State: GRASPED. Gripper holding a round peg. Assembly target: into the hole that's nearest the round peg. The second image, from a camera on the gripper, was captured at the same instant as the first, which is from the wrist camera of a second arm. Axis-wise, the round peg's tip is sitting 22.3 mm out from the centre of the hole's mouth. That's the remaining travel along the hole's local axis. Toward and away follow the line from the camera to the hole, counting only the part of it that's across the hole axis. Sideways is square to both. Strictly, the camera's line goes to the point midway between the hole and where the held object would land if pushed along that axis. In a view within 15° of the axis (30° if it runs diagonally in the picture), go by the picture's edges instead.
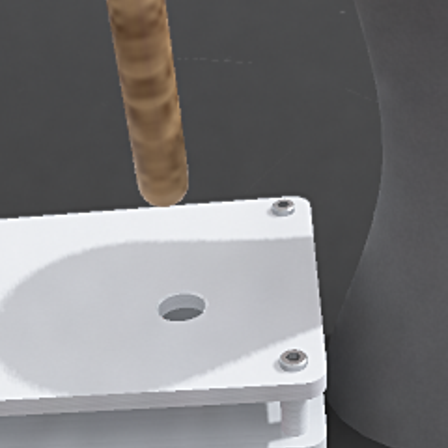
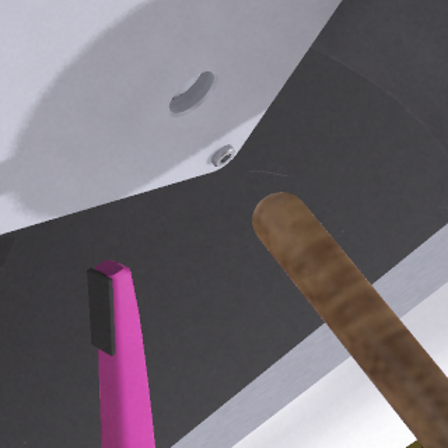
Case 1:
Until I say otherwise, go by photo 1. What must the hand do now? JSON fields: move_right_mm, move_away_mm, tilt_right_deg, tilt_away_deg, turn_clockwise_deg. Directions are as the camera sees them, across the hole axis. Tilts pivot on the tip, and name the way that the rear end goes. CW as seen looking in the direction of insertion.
{"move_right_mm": 0.5, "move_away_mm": 2.0, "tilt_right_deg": 2, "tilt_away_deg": -1, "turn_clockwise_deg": 0}
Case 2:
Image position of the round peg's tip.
(166, 203)
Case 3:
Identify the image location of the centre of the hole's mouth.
(181, 305)
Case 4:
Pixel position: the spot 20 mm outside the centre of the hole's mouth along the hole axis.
(170, 209)
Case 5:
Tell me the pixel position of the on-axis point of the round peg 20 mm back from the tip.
(149, 88)
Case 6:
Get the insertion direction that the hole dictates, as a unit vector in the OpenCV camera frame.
[0.12, 0.72, 0.68]
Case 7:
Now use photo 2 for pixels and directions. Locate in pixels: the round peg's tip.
(264, 200)
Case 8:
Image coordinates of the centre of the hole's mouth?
(193, 94)
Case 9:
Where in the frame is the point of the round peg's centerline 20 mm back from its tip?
(340, 294)
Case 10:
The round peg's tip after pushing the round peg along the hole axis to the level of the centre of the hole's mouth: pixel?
(186, 104)
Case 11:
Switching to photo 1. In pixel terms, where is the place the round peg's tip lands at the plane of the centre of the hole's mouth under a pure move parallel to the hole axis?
(179, 312)
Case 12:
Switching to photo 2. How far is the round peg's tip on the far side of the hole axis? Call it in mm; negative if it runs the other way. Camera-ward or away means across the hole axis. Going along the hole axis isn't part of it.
1.1
